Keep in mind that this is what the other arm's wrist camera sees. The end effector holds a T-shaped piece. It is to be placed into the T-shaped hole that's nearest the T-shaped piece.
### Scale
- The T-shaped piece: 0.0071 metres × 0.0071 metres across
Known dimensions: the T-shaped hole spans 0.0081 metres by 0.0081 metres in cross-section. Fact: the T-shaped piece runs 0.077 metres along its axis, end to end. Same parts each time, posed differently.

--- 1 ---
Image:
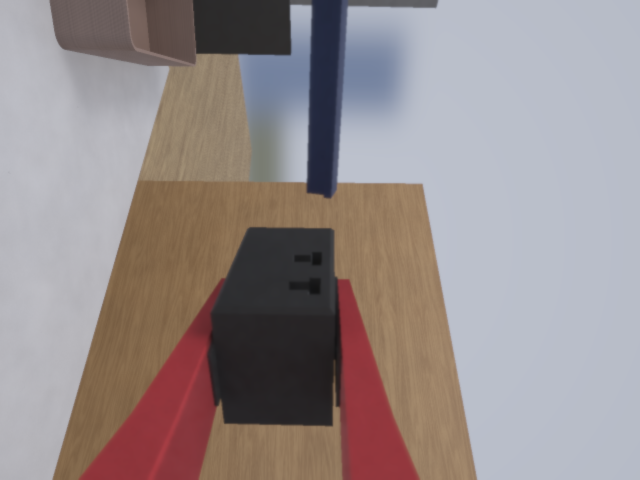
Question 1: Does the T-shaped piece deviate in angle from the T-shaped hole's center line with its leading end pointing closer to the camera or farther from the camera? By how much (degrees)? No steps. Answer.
0°
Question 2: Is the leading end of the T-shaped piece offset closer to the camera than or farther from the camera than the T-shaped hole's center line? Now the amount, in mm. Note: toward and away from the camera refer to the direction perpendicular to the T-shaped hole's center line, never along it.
0.2 mm farther
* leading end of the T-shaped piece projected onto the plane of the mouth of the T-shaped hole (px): (320, 258)

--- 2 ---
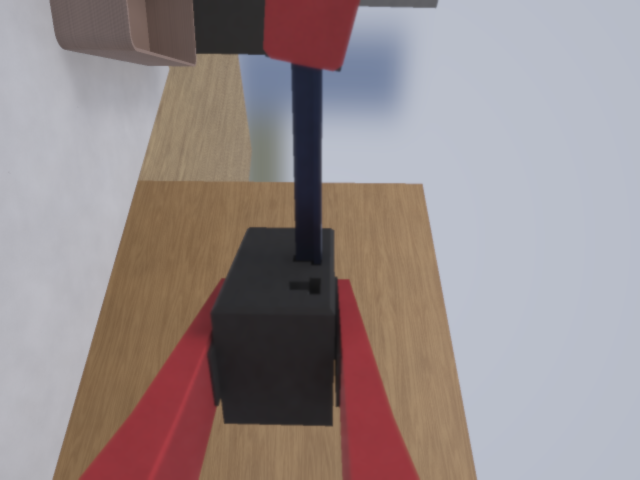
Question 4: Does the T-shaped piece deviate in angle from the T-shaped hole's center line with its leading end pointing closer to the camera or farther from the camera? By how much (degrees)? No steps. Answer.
0°
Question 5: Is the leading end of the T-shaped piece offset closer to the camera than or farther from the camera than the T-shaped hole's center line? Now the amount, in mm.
0.2 mm closer
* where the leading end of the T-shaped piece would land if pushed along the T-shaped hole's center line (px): (308, 258)

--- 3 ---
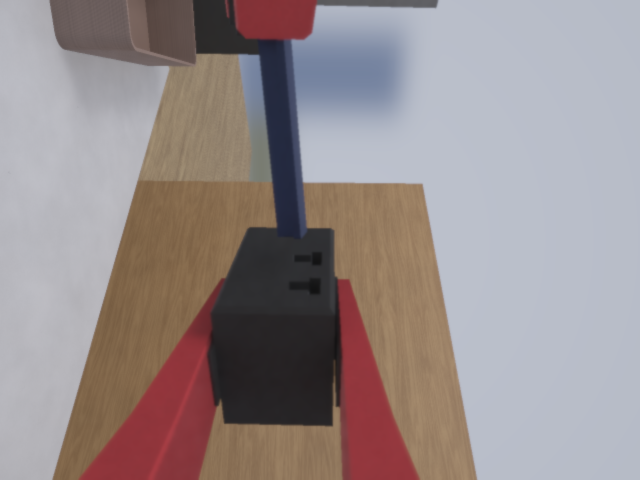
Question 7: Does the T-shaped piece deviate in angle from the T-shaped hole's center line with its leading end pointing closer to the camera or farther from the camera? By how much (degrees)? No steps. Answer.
9° closer
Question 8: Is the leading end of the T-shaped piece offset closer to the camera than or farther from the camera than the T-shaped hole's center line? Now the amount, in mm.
0.6 mm farther
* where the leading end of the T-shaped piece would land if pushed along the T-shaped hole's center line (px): (292, 257)

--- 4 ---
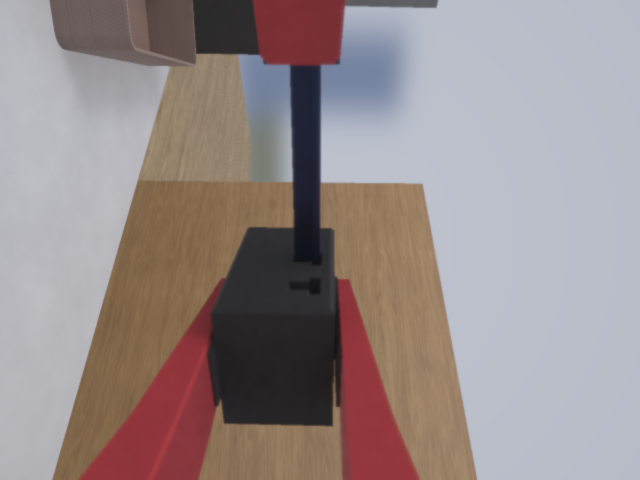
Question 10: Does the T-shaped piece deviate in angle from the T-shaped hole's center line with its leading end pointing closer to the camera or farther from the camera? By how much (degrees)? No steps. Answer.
0°
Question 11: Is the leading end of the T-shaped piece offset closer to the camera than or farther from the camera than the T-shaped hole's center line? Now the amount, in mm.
0.0 mm
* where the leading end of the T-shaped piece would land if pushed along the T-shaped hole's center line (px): (307, 258)

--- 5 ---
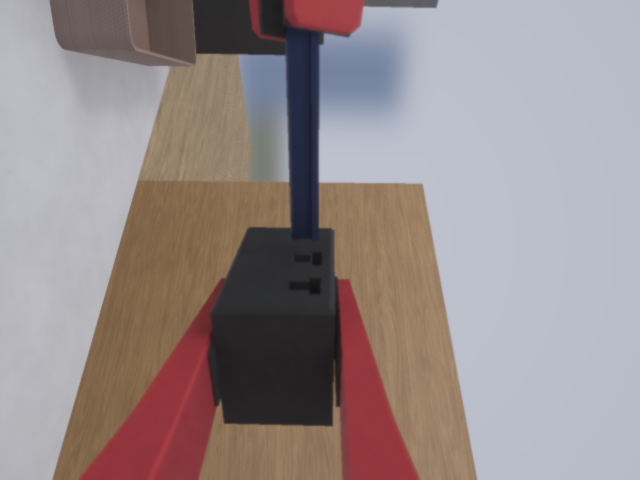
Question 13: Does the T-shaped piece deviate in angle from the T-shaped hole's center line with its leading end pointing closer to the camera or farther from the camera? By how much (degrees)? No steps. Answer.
0°
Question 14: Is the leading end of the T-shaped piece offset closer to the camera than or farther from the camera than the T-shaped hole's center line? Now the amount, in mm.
2.8 mm farther
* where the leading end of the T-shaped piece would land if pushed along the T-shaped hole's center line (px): (304, 253)

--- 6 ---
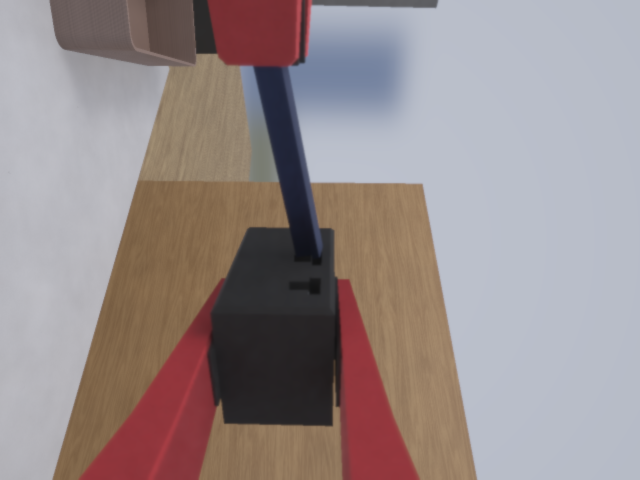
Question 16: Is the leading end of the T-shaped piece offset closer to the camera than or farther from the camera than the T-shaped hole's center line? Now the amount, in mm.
1.5 mm farther
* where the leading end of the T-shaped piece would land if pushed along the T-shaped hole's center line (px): (309, 255)

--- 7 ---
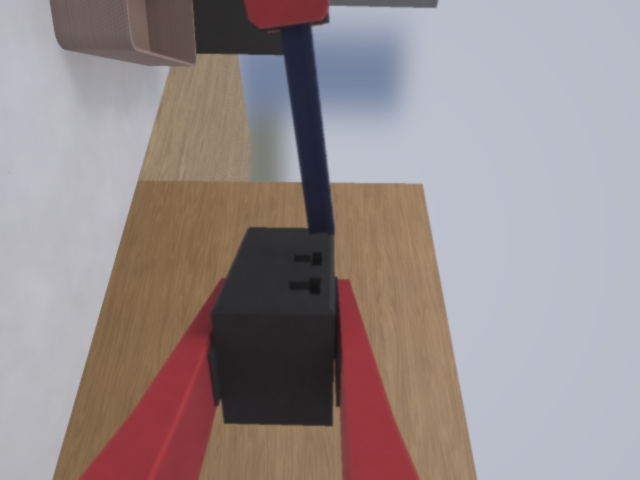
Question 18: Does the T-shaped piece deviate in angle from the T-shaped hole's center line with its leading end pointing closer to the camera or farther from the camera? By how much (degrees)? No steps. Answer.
4° closer
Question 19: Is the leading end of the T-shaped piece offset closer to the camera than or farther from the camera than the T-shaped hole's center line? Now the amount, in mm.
0.2 mm closer
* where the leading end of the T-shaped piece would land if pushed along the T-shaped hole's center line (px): (321, 258)
